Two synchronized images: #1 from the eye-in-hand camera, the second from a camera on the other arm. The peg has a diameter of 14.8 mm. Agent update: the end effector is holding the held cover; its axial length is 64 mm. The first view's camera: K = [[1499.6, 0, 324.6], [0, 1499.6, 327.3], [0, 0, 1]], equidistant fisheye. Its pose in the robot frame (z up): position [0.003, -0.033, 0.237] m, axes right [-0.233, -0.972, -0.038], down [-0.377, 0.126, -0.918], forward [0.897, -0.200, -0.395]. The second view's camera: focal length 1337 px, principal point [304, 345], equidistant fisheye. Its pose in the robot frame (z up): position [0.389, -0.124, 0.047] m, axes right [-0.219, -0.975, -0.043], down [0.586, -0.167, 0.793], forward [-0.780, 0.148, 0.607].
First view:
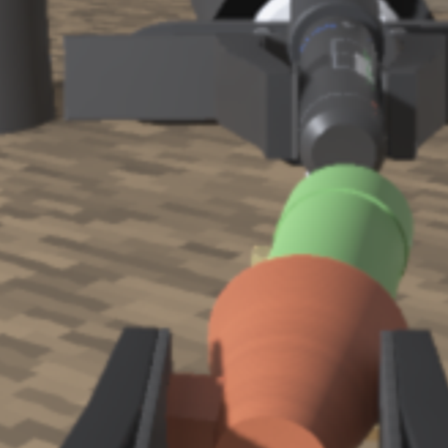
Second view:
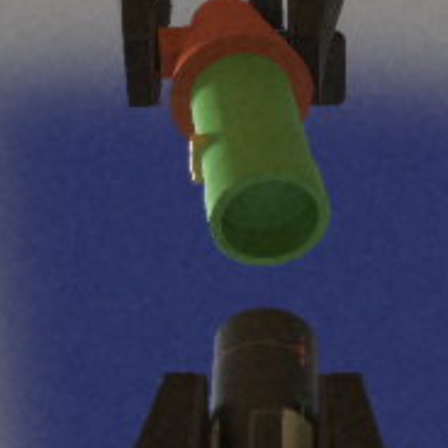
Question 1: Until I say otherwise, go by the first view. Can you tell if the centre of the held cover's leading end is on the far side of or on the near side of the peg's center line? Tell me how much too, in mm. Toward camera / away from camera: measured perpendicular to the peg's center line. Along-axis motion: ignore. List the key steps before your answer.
The first view: leading end at [349, 224], peg at [343, 153]
The second view: leading end at [270, 220], peg at [265, 335]
Let g be the gap along the axis, d the offset away from the first view's camera, and s the offset to the right in the first view
s ≈ 0.1 mm
In the first view it looks 10.7 mm out along the axis: 0.39 g + 0.92 d = 10.7
In the second view it looks 18.7 mm out along the axis: 0.69 g + 0.73 d - 0.02 s = 18.7
Solving: g = 26.8 mm, d = 0.3 mm
Answer: far side, 0.3 mm
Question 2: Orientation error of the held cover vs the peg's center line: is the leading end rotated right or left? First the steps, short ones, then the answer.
Leading end at [349, 224]
50 mm back along its center line: [292, 399]
If it were straight, that would be at [360, 403]
The difference has a component of 67.1 px left
At about 8.24 px/mm, that's 67.1 / 8.24 = 8.1 mm
Its tail end leans asin(8.1 / 50) = 9° that way, so its leading end points right
Answer: right
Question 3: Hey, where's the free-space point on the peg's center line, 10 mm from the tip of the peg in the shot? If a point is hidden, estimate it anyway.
[345, 177]
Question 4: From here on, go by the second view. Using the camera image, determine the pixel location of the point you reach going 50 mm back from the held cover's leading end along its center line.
[232, 61]
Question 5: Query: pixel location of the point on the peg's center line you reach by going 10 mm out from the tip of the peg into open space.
[267, 290]
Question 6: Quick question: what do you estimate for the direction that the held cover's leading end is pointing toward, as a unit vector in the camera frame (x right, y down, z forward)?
[0.16, 0.68, -0.71]
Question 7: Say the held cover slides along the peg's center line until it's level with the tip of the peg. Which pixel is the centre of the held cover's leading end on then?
[266, 335]
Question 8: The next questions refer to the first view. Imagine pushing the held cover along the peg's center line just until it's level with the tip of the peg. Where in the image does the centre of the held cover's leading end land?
[344, 154]
